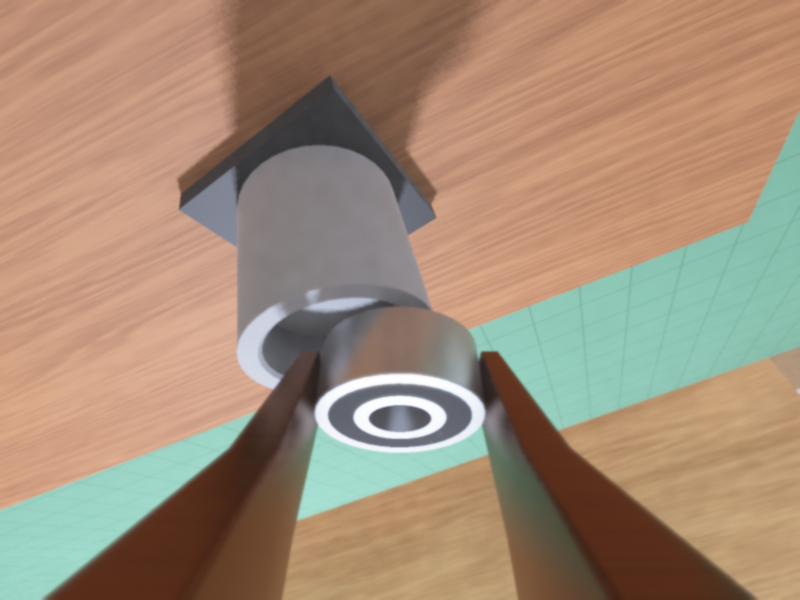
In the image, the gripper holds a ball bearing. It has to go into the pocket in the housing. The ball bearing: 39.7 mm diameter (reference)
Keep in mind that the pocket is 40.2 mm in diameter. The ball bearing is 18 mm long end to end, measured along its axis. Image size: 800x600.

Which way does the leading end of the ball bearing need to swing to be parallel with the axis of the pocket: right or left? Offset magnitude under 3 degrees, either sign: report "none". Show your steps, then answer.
Leading end at x=399, y=355
10 mm back along its center line: x=399, y=390
If it were straight, that would be at x=408, y=390
The difference has a component of 8.7 px left
At about 4.07 px/mm, that's 8.7 / 4.07 = 2.1 mm
Its tail end leans asin(2.1 / 10) = 12° that way, so its leading end points right
Answer: left
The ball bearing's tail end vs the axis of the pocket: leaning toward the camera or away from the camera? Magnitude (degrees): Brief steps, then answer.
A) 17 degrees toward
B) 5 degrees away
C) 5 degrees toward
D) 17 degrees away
If it were straight, the ball bearing would be seen about 61° from end-on
It's seen about 56° from end-on
Its tail end leans 61 - 56 = 5° toward the camera, so its leading end points away from the camera
Answer: C
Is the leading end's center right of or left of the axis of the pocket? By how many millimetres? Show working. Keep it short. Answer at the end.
Leading end at x=399, y=355, pocket at x=341, y=348
Gap along the axis ≈ 5.8 mm
Pushed straight in, it lands at x=395, y=337
Its miss has a component of 54.6 px right
Scale that way ≈ 3.78 px/mm
Offset = 54.6 / 3.78 = 14.4 mm
Answer: 14.4 mm right
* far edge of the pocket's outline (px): x=352, y=381
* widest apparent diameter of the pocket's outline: 155 px
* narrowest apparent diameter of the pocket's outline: 81 px
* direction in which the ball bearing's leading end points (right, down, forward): [0.00, -0.75, 0.66]
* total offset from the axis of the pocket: 14.5 mm
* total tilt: 13 degrees
